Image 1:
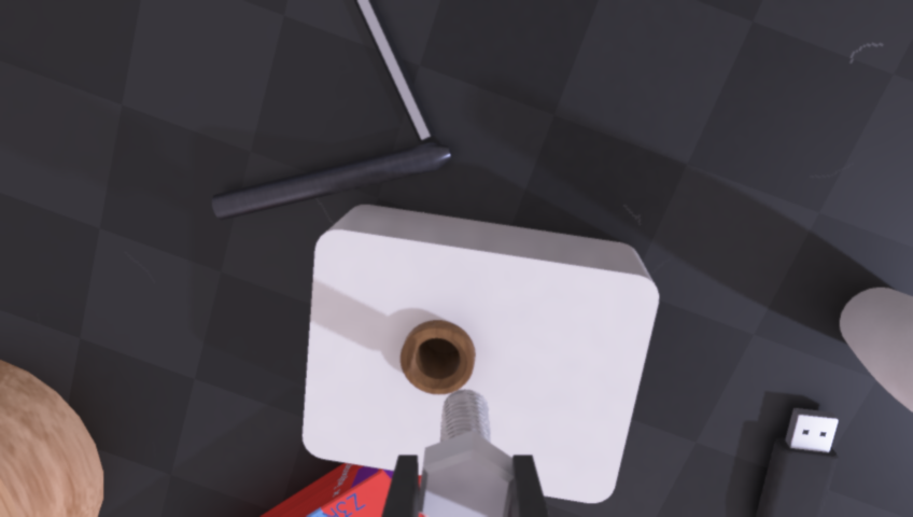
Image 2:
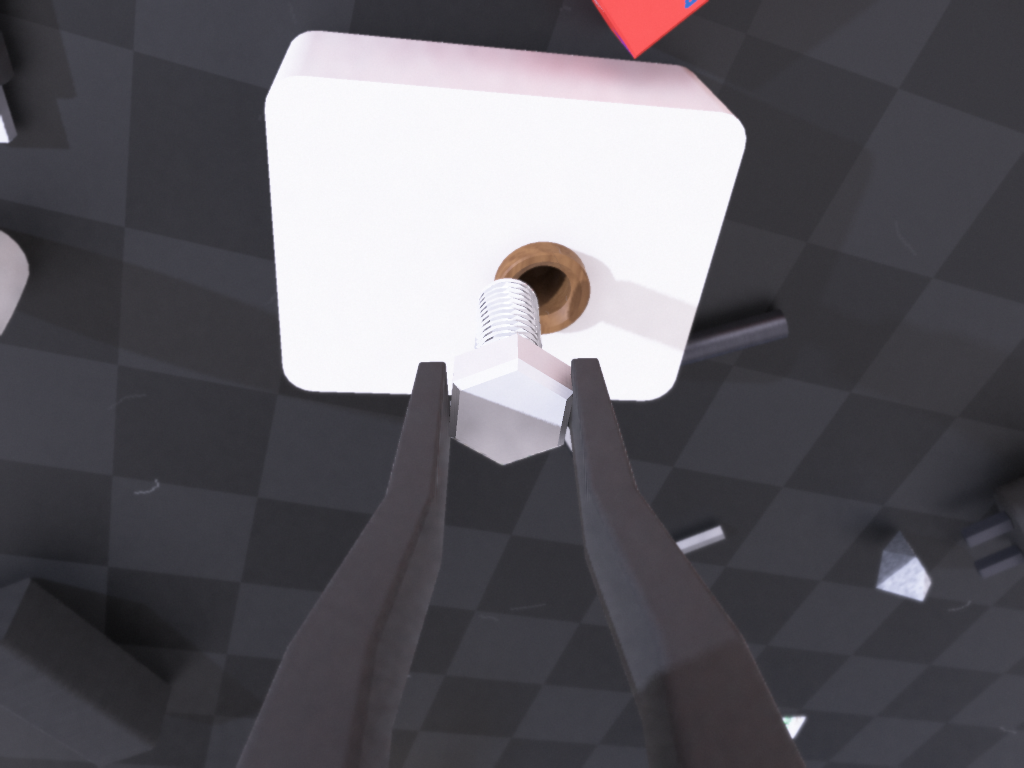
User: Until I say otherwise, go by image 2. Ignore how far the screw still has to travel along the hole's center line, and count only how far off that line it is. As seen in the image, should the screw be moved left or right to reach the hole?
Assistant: Right
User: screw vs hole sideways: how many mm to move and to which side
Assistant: 7.4 mm, right
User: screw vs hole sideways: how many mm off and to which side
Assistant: 7.4 mm, left
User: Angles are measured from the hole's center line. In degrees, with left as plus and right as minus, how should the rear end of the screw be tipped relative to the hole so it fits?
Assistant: -5°
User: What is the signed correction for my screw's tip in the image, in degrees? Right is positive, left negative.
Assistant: -5°
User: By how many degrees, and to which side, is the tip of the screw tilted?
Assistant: 5° to the right
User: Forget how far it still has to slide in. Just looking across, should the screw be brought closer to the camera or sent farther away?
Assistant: farther away
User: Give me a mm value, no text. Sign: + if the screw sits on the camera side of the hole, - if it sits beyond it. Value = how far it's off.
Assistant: 8.0
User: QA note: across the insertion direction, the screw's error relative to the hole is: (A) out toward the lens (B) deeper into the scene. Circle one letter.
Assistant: A
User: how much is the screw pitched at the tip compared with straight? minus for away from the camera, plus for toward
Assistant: -2°
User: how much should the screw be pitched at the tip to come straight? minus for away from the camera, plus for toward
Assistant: +2°
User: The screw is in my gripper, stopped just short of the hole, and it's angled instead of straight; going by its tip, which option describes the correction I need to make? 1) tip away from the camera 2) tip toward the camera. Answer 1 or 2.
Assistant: 2
